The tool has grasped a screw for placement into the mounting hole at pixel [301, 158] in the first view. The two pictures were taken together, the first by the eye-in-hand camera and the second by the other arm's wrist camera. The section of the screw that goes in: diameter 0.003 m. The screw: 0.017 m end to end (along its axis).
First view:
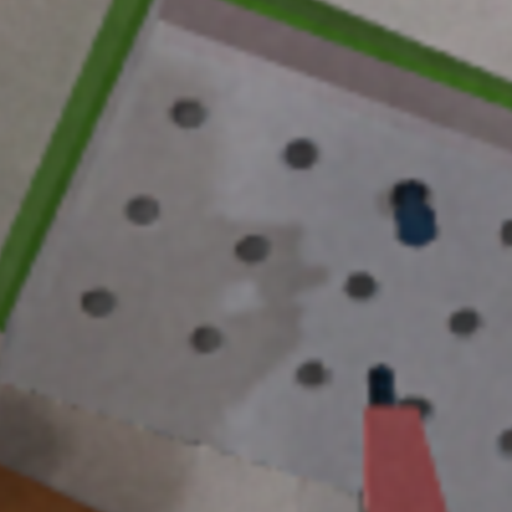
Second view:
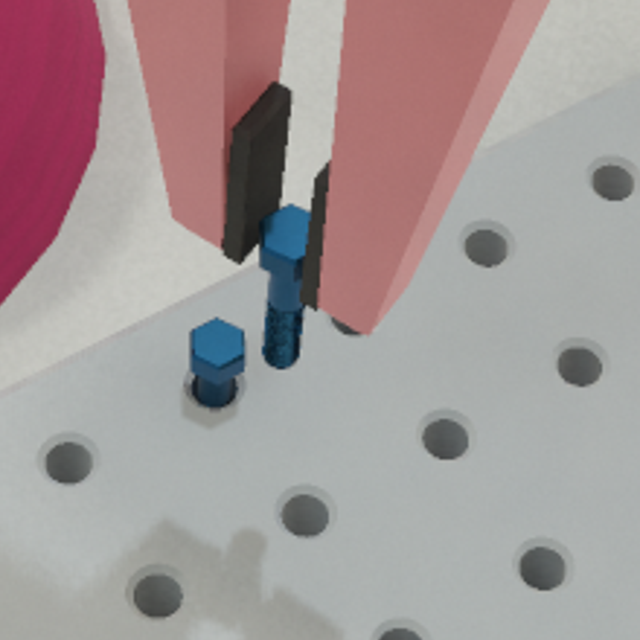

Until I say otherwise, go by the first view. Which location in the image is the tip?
[380, 374]
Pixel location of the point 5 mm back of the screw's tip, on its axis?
[383, 406]
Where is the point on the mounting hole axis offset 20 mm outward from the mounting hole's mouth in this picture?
[308, 259]
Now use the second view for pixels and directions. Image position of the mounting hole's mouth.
[68, 459]
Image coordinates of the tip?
[280, 353]
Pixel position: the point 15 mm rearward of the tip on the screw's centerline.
[291, 249]
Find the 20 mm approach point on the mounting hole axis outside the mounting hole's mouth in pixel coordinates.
[64, 336]
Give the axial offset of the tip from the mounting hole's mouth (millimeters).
20.9 mm
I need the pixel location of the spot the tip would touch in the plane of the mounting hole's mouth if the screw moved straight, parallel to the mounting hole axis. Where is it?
[265, 480]
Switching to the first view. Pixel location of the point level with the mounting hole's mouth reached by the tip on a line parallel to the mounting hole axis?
[365, 259]
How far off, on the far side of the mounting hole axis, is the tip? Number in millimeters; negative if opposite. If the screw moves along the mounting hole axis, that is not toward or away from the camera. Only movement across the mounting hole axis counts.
15.5
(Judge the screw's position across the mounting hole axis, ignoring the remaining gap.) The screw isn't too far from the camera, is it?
Yes, it is.
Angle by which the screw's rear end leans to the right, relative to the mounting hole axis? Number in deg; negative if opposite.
-1
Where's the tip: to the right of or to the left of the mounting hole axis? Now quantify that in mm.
Right, 6.6 mm
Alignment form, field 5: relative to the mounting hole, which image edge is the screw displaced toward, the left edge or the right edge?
Right edge
